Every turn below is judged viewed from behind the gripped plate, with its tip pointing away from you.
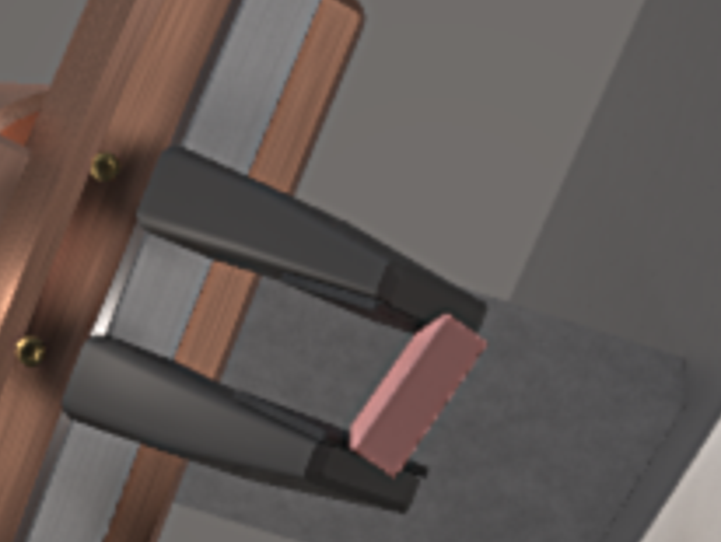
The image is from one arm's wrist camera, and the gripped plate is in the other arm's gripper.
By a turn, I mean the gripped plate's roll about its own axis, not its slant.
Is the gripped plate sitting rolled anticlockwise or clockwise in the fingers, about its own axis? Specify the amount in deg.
Anticlockwise, 13°
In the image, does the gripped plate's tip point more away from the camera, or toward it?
Toward
